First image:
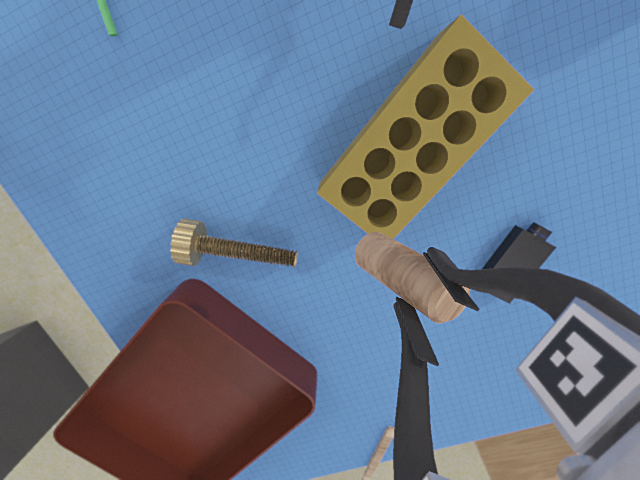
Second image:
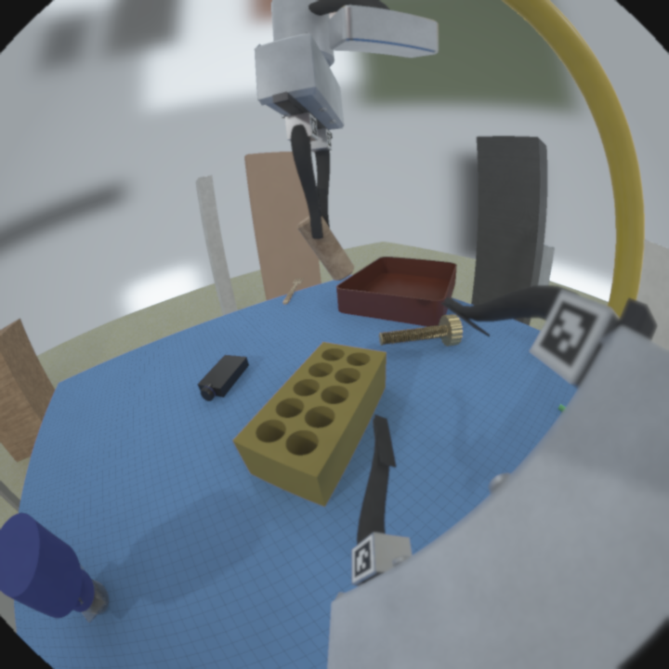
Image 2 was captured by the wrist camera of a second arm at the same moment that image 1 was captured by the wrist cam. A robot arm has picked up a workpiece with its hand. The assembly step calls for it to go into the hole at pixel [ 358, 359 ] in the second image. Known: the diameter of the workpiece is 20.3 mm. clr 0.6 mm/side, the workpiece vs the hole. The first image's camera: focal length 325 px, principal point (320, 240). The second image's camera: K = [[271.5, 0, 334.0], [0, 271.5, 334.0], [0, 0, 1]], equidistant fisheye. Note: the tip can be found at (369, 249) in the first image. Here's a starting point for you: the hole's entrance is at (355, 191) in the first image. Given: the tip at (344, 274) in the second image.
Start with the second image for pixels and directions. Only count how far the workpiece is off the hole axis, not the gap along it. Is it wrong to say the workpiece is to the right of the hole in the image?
Yes
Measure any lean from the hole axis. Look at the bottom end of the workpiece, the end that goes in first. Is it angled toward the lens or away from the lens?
away
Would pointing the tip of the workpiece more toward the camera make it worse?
No
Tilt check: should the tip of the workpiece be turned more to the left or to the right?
left
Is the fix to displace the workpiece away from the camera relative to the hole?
No
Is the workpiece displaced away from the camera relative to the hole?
Yes
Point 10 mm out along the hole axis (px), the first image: (356, 194)
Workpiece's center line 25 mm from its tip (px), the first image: (401, 269)
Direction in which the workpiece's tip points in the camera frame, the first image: [-0.43, -0.33, 0.84]
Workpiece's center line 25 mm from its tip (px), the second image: (328, 249)
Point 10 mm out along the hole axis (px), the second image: (357, 349)
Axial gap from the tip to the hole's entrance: 73.8 mm
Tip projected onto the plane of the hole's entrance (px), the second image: (350, 351)
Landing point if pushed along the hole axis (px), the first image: (359, 212)
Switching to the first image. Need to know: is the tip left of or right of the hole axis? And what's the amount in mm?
3.1 mm right
